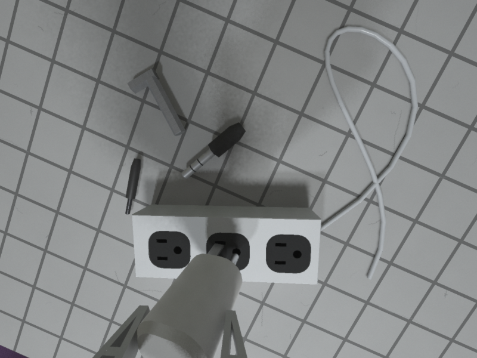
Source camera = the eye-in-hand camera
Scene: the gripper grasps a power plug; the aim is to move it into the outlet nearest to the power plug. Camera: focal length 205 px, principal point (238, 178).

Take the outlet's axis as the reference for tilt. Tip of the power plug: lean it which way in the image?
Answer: Left
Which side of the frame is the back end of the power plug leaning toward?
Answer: Left
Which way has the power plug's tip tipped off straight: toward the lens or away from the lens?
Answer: Toward the lens, by 13°.
